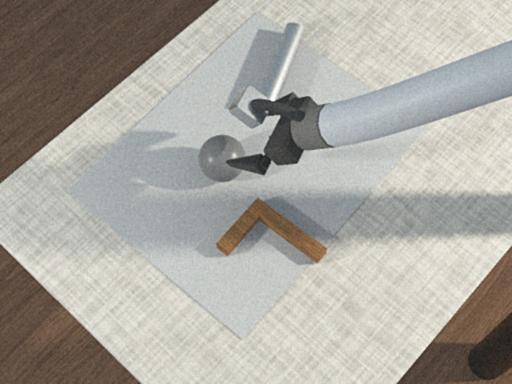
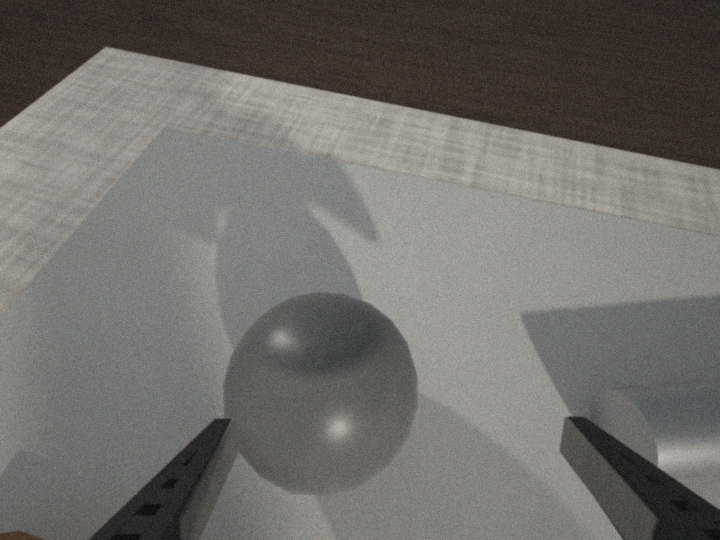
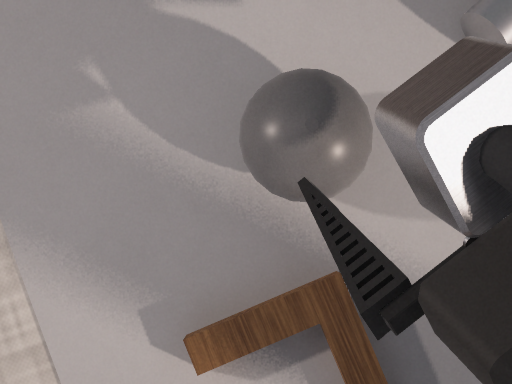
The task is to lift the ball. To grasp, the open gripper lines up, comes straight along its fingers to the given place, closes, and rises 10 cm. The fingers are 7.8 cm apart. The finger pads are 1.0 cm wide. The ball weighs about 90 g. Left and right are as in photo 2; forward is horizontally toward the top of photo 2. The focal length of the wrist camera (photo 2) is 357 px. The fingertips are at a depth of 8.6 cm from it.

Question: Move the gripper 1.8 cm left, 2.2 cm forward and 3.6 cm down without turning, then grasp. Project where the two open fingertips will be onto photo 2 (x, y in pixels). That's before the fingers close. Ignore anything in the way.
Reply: (224, 380) and (443, 379)

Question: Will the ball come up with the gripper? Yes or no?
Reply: Yes

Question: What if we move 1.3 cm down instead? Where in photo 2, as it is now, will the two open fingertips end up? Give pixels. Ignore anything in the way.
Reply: (250, 441) and (538, 440)
